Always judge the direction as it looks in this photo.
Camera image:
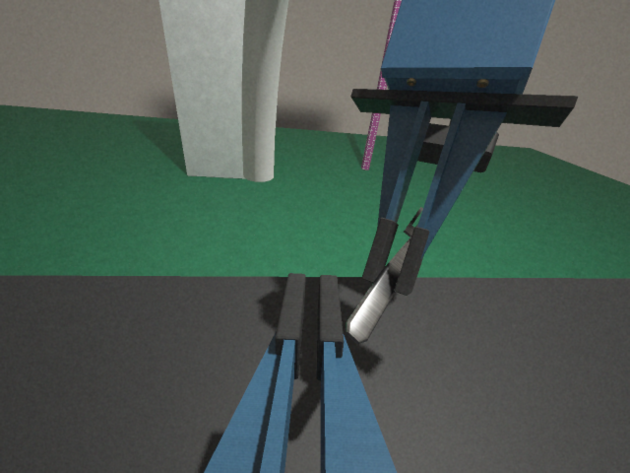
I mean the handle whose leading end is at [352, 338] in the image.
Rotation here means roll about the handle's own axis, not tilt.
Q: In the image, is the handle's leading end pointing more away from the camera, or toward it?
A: Toward

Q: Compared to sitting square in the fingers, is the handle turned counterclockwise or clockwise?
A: Clockwise
